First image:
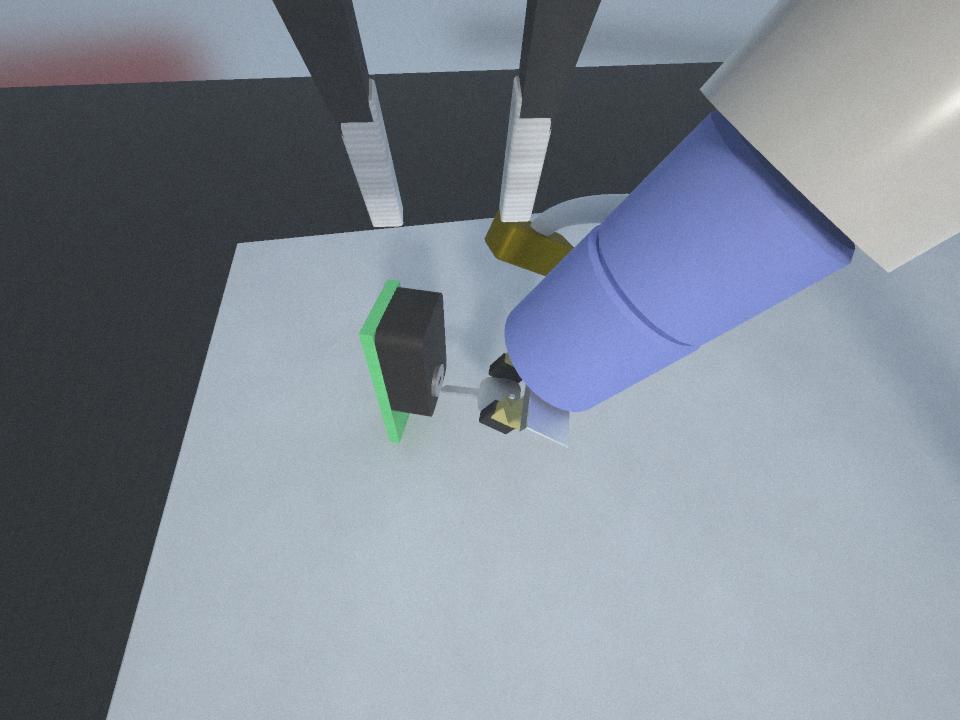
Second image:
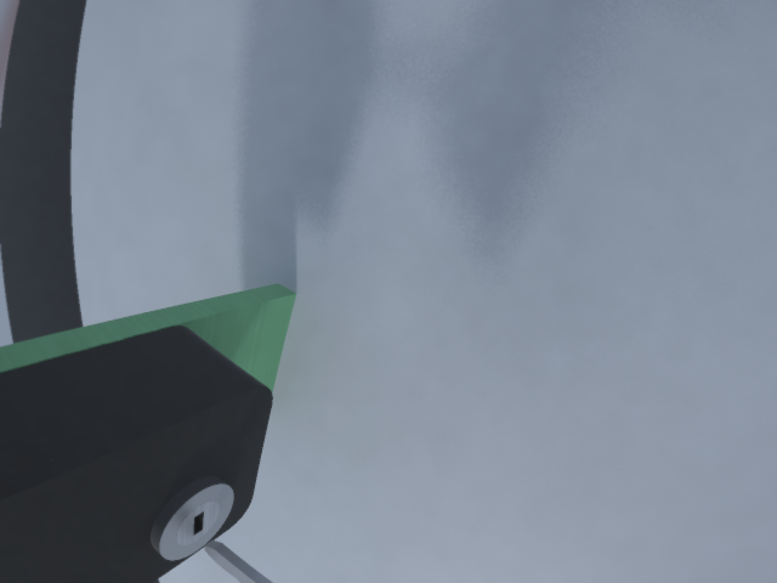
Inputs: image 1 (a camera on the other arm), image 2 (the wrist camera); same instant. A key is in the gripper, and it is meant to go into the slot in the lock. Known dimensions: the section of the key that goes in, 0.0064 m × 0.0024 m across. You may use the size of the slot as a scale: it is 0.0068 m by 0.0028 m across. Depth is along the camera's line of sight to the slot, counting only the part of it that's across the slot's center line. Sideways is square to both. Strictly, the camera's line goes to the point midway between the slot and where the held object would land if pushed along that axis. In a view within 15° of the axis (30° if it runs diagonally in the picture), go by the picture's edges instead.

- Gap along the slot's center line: 2.4 mm
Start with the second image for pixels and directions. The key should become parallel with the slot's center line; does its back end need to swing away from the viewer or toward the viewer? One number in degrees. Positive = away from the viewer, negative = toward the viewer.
2
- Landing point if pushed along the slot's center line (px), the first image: (437, 389)
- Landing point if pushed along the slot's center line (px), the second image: (200, 538)
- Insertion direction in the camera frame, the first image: [-0.98, -0.15, 0.09]
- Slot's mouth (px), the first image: (439, 380)
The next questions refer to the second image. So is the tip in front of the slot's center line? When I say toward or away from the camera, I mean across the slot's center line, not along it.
No
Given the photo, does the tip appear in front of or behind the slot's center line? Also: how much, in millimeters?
6.1 mm behind
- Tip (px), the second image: (208, 545)
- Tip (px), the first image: (441, 389)
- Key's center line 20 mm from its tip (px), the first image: (472, 393)
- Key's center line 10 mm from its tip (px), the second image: (242, 573)
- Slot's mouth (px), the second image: (198, 523)
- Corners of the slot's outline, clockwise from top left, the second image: (194, 517), (203, 510), (202, 529), (193, 535)
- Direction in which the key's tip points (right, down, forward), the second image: [-0.85, -0.37, 0.37]
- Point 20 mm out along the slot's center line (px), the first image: (470, 385)
